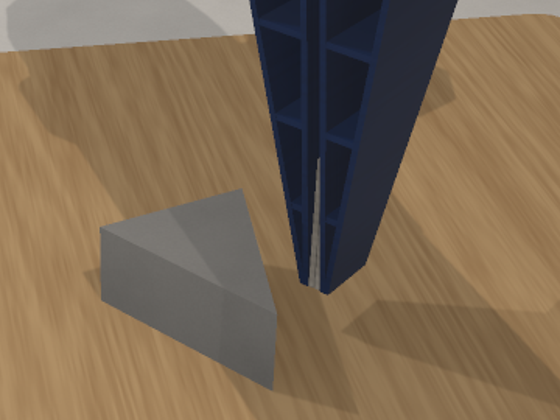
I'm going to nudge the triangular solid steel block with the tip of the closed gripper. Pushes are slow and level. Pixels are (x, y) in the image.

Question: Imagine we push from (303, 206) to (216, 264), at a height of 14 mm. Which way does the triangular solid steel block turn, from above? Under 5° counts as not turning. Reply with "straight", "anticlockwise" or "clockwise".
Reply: anticlockwise
